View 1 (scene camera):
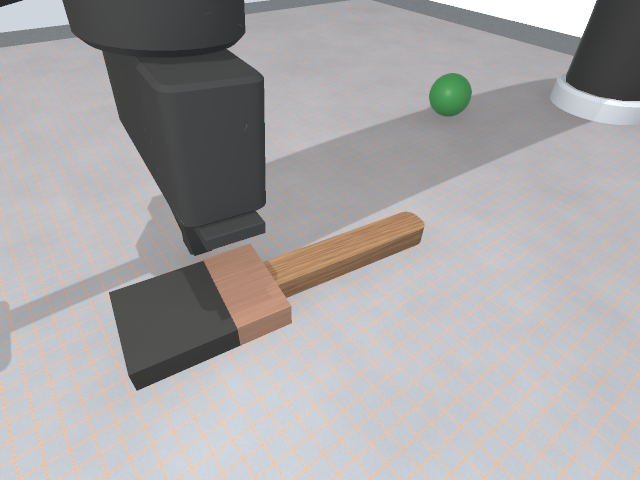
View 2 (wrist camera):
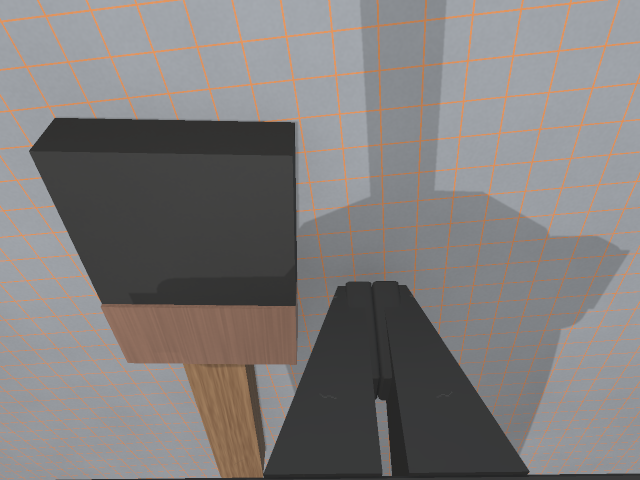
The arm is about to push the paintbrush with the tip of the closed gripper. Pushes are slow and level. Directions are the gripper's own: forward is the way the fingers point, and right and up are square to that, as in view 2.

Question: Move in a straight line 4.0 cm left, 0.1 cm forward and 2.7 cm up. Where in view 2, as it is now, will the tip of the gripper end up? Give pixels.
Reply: [198, 221]

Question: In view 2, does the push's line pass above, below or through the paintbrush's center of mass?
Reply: Above it

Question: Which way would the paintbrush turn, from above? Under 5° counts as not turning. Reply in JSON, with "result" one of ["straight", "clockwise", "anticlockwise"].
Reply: {"result": "anticlockwise"}
